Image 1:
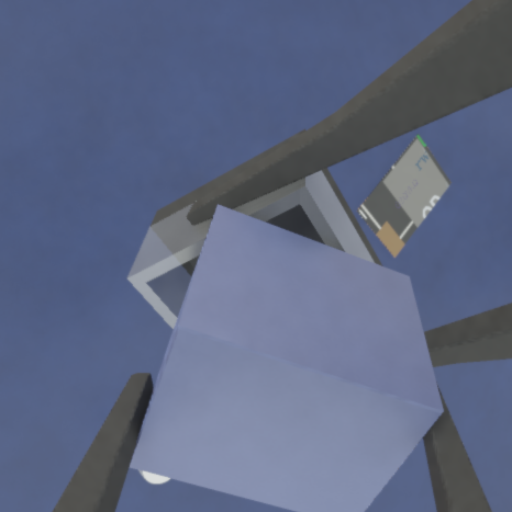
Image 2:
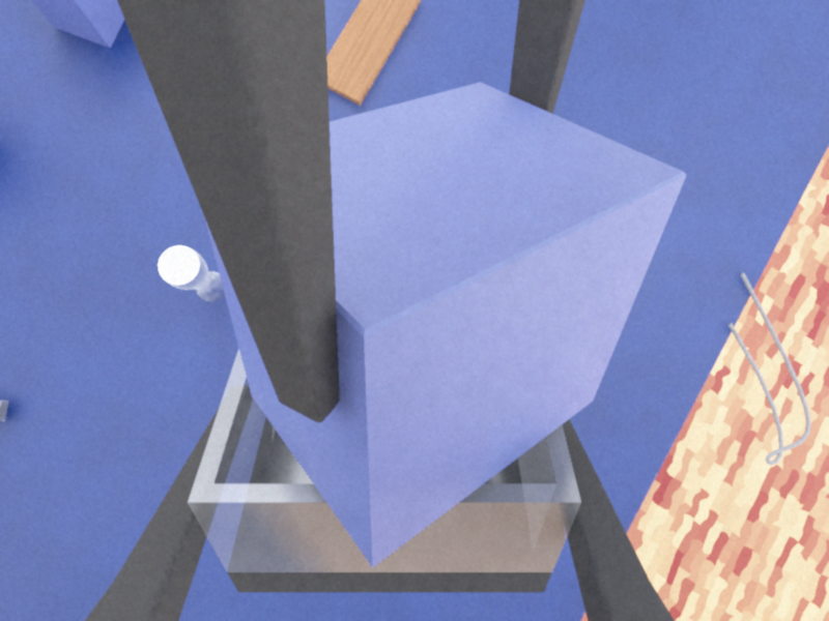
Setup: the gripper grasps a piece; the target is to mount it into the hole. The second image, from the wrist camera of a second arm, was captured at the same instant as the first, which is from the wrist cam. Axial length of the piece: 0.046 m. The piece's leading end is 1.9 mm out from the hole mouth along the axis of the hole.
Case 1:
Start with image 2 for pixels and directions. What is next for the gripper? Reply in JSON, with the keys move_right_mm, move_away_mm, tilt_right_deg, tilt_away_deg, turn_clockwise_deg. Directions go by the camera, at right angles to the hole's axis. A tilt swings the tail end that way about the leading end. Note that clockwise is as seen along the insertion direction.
{"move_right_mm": -6.2, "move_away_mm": 6.6, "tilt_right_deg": -2, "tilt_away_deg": 0, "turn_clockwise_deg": 38}
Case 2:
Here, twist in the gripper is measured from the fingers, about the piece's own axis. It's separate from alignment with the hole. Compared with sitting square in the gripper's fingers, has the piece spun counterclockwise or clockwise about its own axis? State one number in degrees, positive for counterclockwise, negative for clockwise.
-22
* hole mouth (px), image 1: (278, 324)
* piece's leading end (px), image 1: (287, 301)
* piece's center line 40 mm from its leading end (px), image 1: (279, 419)
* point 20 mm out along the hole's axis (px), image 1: (275, 377)
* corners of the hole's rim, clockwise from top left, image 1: (145, 282), (300, 203), (398, 361), (262, 414)
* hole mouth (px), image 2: (389, 378)
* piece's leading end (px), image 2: (423, 399)
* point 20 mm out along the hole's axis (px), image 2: (386, 299)
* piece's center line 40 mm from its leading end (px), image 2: (438, 204)
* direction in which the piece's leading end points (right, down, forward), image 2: [-0.04, 0.74, 0.67]
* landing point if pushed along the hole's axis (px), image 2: (423, 406)
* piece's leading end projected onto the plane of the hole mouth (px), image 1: (288, 297)
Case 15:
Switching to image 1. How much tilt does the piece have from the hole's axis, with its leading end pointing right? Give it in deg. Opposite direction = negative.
1
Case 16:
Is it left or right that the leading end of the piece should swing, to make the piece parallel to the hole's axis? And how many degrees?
left, 1°
